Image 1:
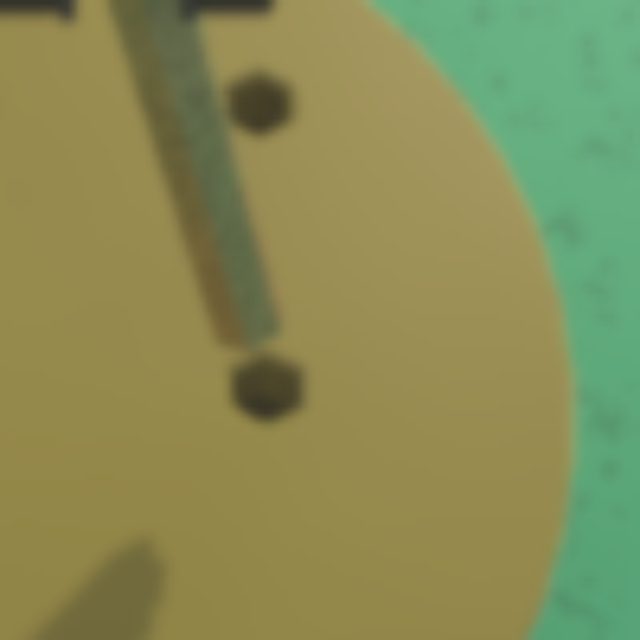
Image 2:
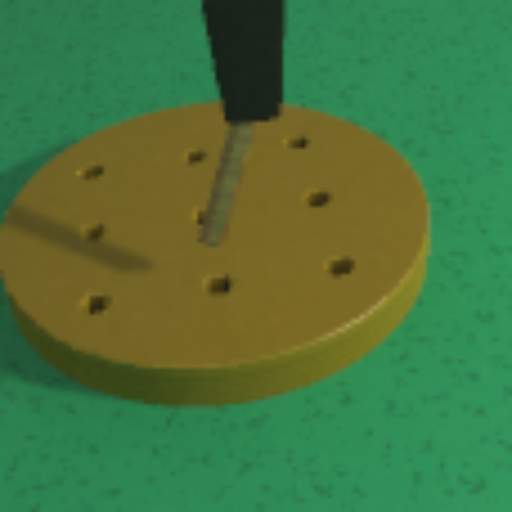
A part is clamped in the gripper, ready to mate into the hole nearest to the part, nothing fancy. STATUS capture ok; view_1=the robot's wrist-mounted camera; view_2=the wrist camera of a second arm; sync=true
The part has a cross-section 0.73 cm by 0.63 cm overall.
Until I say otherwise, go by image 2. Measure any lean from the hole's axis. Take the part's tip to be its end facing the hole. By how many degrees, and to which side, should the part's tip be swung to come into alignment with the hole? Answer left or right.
21.4 degrees, right

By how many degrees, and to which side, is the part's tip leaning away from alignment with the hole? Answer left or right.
21.4 degrees, left

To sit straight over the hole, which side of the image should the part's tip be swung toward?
Right

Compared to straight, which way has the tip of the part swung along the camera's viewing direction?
Toward the camera

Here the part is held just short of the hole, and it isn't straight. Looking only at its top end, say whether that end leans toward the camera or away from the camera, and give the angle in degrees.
Away from the camera, 18.2°

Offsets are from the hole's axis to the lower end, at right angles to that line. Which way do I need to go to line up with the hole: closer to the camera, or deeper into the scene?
Closer to the camera.
